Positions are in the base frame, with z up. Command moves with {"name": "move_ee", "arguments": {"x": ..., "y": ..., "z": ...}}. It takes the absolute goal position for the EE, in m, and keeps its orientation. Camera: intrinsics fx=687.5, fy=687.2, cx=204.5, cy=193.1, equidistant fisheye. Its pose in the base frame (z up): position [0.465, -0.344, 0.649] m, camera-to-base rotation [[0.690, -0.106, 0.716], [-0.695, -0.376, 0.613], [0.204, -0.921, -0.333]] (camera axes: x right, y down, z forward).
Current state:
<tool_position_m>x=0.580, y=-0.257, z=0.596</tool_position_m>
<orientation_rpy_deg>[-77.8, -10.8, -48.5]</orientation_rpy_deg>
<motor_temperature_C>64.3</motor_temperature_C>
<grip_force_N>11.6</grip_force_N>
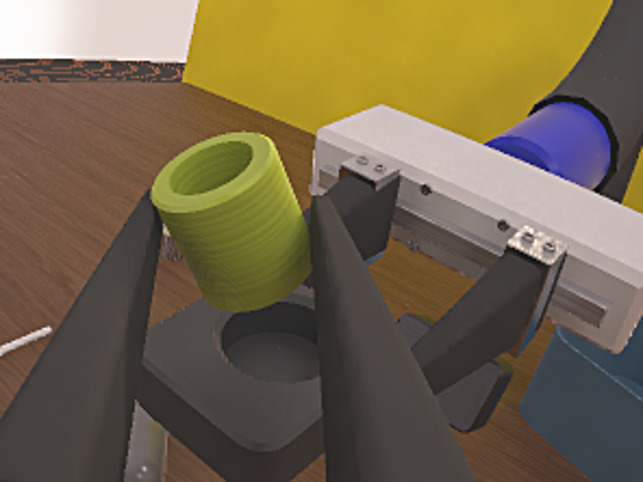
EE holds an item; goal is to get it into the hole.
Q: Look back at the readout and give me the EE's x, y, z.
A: x=0.580, y=-0.257, z=0.596

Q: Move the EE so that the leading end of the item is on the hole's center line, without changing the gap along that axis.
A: {"name": "move_ee", "arguments": {"x": 0.591, "y": -0.257, "z": 0.599}}

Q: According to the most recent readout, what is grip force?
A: 11.6 N
